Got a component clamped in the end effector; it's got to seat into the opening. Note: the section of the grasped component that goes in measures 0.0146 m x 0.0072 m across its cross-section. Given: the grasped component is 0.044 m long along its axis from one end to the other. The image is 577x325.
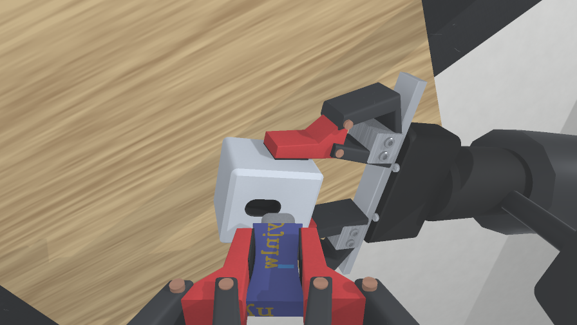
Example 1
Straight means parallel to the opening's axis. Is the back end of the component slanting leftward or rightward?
It slants leftward.
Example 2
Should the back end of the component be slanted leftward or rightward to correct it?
It should be slanted rightward.
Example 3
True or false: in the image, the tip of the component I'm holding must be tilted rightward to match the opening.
False
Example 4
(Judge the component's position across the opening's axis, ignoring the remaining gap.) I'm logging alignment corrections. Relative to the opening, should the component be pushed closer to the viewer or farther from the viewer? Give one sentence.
It should be pushed closer to the viewer.
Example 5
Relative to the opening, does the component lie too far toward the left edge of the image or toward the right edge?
It lies too far toward the right edge.
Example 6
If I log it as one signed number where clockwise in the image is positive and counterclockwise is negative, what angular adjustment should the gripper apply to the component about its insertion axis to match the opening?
13°
